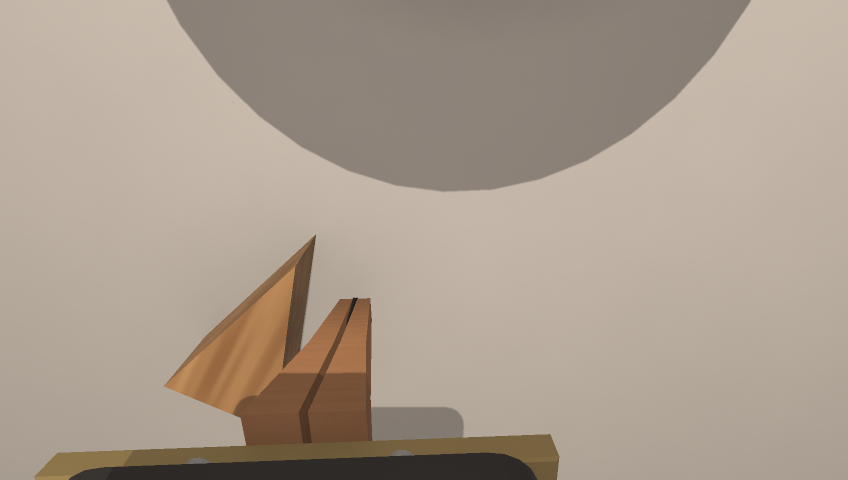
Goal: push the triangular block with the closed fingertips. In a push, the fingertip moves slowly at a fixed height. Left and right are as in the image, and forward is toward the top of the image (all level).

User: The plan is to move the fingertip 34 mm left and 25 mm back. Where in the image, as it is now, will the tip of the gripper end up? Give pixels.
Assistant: (263, 373)

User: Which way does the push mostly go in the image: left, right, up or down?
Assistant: left

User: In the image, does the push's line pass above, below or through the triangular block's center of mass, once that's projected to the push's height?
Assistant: Below it

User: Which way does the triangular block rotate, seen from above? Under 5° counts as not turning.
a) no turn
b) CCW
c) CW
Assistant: c
